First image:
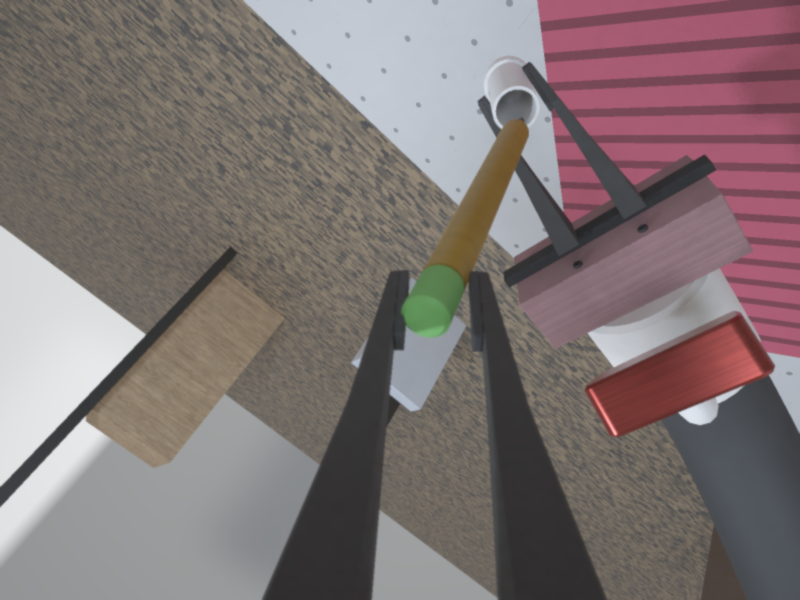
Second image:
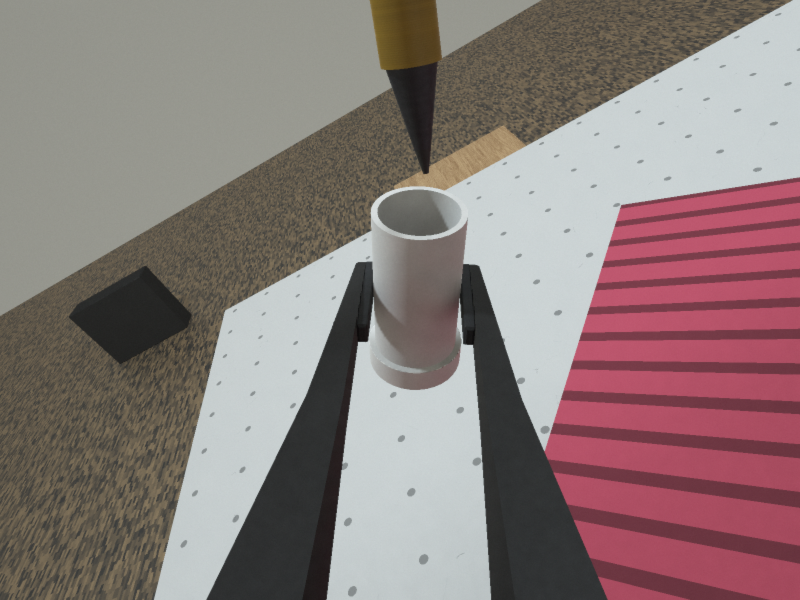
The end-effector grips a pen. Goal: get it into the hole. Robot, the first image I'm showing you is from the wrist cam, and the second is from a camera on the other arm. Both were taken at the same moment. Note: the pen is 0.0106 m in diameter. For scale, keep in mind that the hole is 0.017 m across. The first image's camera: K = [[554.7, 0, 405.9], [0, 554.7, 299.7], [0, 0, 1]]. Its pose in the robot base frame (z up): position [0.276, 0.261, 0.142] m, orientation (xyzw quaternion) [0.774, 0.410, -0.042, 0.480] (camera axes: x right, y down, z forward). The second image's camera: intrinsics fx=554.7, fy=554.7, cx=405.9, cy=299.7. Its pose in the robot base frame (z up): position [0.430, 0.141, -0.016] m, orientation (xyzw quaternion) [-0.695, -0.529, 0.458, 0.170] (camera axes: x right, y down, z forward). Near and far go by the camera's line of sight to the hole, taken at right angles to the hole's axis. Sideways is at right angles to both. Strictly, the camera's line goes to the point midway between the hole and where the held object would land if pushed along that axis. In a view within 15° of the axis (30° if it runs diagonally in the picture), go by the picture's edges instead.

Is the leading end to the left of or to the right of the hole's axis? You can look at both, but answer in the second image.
right
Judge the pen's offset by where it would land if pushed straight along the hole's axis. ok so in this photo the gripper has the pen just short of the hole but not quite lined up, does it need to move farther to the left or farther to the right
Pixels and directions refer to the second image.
farther to the left
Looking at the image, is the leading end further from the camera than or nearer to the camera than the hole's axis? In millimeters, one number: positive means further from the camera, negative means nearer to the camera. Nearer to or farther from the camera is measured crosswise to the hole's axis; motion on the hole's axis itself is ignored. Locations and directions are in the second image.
-1
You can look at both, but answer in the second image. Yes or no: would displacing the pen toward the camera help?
No
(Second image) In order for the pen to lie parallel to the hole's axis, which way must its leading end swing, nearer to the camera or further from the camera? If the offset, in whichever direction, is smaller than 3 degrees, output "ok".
further
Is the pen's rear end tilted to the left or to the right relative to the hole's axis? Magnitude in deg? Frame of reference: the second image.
left, 10 degrees
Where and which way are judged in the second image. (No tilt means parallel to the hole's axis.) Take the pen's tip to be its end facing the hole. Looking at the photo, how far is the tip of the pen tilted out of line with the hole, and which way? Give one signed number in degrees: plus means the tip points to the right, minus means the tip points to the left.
10°
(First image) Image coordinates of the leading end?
(522, 118)
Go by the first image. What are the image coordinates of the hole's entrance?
(515, 109)
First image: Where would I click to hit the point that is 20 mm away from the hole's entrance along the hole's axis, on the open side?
(521, 126)
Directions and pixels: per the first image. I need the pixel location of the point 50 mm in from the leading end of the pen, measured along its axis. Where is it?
(501, 160)
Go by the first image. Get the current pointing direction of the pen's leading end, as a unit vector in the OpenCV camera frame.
[0.30, -0.54, 0.78]
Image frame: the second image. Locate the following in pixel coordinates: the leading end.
(425, 173)
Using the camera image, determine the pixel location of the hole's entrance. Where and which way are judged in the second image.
(419, 211)
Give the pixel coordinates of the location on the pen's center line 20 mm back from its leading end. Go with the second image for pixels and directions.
(410, 59)
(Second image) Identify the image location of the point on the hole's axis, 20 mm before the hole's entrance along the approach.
(422, 115)
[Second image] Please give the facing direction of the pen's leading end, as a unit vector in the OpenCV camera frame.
[0.15, 0.85, 0.50]
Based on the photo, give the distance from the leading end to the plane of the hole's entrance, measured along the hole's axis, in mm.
9 mm
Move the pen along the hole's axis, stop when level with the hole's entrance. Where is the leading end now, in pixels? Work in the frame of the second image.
(424, 215)
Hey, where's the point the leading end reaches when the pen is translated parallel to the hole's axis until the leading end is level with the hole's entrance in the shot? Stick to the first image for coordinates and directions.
(519, 111)
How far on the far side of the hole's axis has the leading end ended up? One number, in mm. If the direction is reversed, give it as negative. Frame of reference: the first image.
1
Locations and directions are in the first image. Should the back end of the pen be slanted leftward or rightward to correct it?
It should be slanted rightward.
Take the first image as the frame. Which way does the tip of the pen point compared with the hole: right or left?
Right
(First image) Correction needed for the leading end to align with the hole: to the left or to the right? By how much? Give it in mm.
left, 1 mm
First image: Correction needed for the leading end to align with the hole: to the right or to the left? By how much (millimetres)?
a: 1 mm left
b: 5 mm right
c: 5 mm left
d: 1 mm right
a
